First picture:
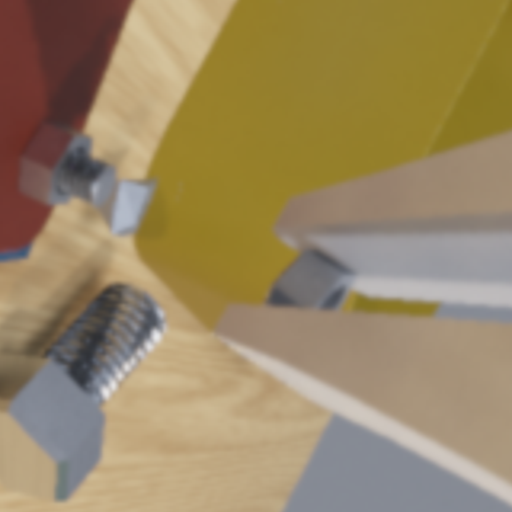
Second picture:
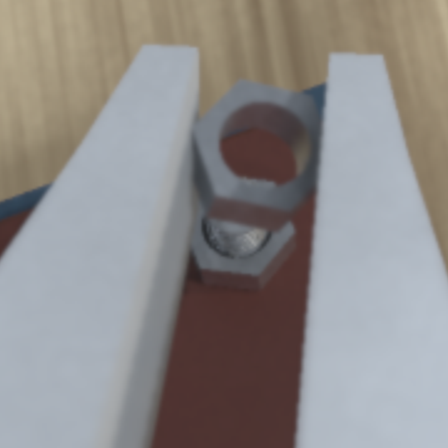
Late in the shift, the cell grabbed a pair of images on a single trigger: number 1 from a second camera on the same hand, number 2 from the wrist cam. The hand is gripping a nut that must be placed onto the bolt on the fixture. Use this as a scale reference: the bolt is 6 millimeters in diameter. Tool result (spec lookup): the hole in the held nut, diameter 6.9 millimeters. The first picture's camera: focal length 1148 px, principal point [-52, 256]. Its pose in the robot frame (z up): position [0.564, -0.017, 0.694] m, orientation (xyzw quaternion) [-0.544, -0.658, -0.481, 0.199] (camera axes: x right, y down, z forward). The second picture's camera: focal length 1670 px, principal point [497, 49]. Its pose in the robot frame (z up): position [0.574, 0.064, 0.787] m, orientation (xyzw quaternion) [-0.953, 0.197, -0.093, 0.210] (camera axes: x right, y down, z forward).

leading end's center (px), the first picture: [287, 282]
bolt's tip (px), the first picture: [105, 186]
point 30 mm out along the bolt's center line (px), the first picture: [324, 287]
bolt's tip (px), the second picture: [235, 205]
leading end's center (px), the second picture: [253, 169]
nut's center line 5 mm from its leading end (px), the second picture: [264, 144]
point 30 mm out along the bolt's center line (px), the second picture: [217, 68]
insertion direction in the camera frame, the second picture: [-0.09, 0.44, 0.89]
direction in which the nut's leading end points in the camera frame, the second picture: [-0.29, 0.43, 0.85]
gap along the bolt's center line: 28 mm
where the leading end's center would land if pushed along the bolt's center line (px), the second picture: [264, 281]
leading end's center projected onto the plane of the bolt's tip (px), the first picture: [79, 185]

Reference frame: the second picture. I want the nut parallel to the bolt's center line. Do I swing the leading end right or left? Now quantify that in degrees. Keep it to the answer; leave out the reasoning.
right, 12°

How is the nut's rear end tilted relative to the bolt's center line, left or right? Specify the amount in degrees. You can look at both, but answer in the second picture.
right, 12°

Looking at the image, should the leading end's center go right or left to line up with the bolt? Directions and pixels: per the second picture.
left

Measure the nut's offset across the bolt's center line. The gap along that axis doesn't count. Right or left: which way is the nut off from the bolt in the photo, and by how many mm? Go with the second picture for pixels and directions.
Right, 2 mm

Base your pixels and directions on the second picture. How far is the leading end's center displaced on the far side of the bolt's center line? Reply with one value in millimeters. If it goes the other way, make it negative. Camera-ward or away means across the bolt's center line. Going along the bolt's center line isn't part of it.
-8

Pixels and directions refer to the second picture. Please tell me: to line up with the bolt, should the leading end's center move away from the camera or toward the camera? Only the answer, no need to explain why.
away
